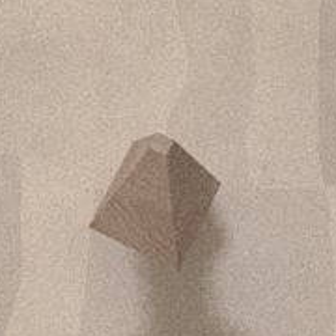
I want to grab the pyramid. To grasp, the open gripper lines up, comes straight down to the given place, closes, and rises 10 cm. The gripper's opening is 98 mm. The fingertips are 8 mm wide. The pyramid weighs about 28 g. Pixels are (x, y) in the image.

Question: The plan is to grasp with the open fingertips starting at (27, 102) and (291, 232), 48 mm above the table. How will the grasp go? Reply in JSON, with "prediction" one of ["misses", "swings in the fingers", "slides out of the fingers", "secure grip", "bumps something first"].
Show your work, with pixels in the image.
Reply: Way in: clear.
The fingers overlap it by 27 mm from their tips.
Width at the pads: 17 mm
Once gripped, the pads press on it about 15° from head-on.
Weight: about 28 g
Center of mass: (156, 191), 1 mm horizontally from the middle of where it's gripped
The pads can hold that.
Answer: {"prediction": "secure grip"}
